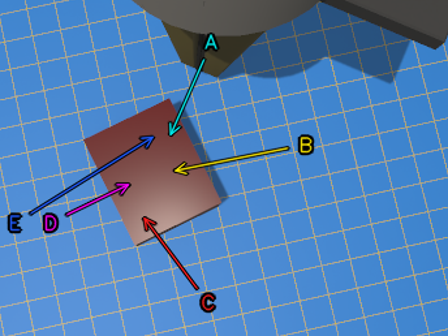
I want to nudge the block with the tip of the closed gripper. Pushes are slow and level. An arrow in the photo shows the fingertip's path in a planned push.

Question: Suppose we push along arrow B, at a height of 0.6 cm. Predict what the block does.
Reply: It slides along with almost no turn.
